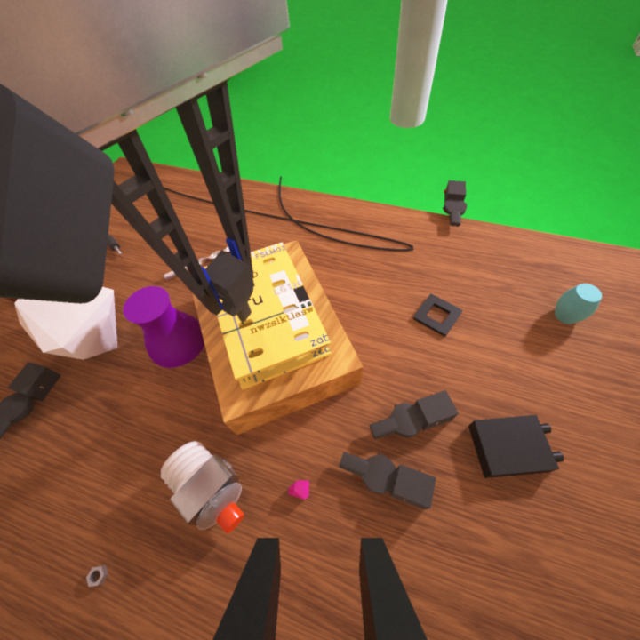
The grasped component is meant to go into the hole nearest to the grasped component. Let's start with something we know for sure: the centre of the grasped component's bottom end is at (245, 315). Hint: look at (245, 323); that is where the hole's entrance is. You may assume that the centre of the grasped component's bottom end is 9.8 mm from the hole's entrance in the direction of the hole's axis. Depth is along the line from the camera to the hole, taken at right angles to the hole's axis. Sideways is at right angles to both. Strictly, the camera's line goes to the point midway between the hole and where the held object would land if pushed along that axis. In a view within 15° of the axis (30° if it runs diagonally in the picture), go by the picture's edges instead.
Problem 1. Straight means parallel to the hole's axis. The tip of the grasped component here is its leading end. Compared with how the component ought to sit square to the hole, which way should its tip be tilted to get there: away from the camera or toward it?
Toward it

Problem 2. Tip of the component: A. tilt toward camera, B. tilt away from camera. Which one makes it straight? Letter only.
A

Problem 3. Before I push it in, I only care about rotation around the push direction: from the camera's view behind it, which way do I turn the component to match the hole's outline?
Clockwise
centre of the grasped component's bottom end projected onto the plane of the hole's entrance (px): (248, 322)
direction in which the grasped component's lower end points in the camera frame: [-0.02, 0.39, 0.92]
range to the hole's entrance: 25.4 cm
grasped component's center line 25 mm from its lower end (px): (238, 299)

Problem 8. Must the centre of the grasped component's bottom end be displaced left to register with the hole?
yes

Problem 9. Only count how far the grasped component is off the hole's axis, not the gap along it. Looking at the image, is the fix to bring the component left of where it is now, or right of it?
The fix is to bring it left.
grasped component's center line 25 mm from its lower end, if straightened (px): (236, 294)
